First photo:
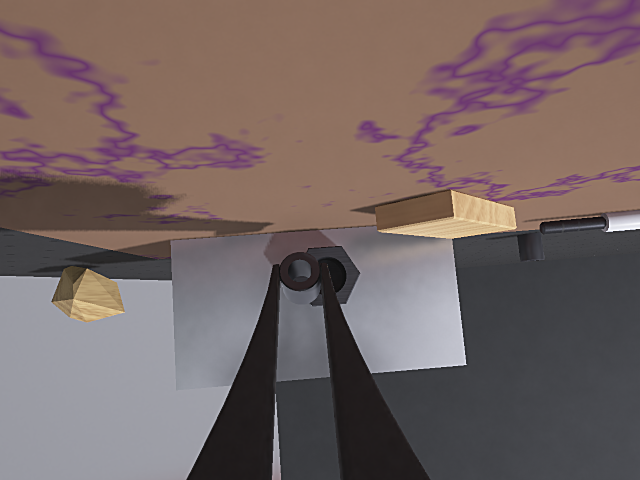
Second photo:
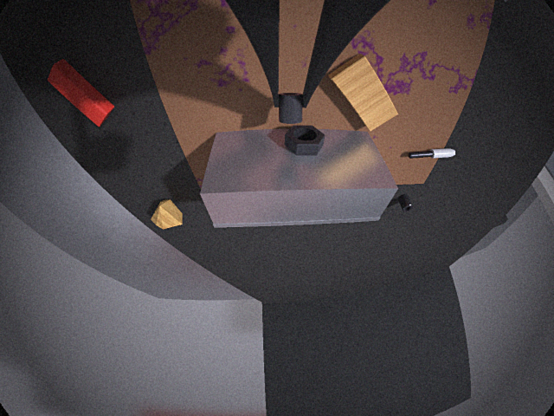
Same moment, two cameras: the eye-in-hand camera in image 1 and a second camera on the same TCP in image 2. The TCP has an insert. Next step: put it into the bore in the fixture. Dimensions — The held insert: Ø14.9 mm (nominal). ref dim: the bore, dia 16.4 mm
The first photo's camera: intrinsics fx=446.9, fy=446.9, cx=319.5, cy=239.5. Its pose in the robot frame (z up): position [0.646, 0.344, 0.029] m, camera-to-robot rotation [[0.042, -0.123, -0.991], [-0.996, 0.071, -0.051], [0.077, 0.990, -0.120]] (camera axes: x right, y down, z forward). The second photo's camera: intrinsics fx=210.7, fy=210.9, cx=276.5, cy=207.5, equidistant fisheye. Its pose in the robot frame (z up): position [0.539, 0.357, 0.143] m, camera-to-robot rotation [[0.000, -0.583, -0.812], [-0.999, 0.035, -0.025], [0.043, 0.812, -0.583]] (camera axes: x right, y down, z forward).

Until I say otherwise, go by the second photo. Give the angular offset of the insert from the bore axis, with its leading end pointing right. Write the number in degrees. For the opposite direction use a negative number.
4
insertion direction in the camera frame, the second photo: [0.00, 0.58, 0.81]
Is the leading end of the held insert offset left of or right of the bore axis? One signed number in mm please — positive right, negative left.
-10.4
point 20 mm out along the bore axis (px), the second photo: [307, 109]
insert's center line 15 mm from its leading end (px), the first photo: [300, 273]
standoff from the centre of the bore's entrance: 13.0 mm
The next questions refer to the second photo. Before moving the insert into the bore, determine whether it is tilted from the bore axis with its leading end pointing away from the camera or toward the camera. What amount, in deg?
toward, 16 degrees
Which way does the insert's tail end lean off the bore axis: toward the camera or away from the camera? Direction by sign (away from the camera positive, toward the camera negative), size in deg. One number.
16
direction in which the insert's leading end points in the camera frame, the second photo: [0.03, 0.79, 0.61]
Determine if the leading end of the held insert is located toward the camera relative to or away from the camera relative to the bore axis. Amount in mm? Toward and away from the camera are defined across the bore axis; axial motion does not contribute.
toward, 5.5 mm
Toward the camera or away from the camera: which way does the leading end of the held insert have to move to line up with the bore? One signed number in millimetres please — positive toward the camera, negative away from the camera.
-5.5
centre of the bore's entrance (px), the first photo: [327, 275]
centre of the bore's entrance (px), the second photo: [305, 134]
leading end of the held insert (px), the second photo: [290, 120]
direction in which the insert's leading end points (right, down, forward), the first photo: [0.00, 0.40, 0.92]
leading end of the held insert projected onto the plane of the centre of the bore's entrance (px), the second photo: [289, 137]
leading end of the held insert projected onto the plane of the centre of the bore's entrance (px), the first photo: [301, 286]
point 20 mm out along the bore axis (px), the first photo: [330, 273]
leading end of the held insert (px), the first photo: [301, 286]
